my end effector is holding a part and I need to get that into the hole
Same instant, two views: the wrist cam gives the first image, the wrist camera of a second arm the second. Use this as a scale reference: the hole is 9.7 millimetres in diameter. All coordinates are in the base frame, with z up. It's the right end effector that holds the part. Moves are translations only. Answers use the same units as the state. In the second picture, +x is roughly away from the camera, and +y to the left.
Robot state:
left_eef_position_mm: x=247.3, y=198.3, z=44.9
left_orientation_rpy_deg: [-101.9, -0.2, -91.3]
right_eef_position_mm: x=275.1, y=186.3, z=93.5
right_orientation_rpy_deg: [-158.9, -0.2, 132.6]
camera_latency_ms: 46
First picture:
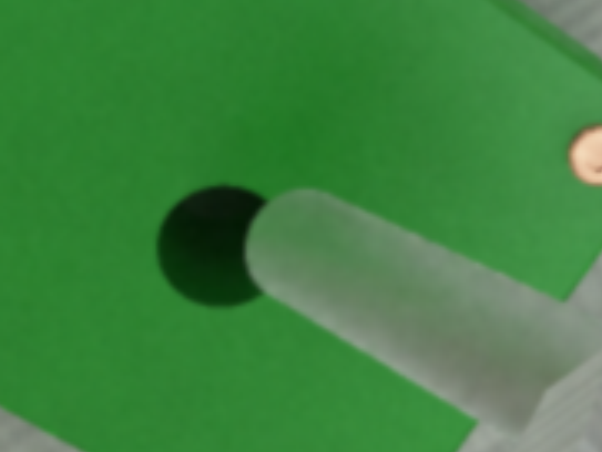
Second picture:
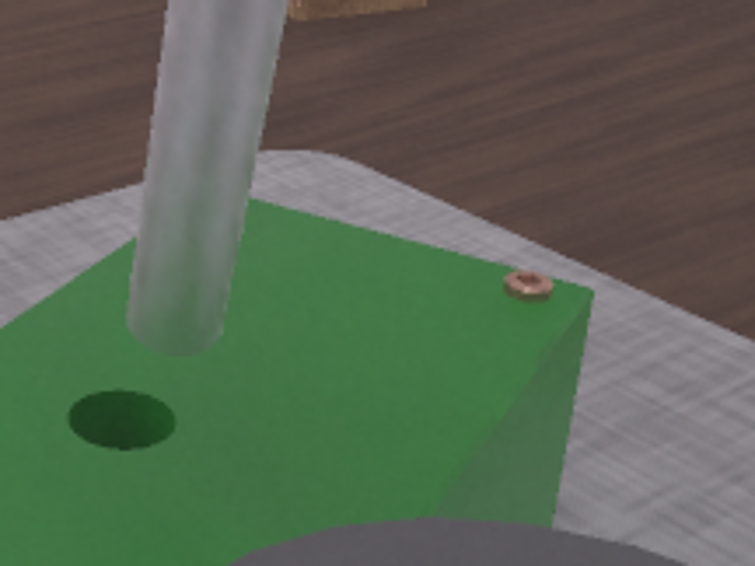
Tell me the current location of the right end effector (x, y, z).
x=275.1, y=186.3, z=93.5
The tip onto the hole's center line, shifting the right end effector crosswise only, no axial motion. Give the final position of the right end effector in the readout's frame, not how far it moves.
x=280.0, y=189.8, z=93.5
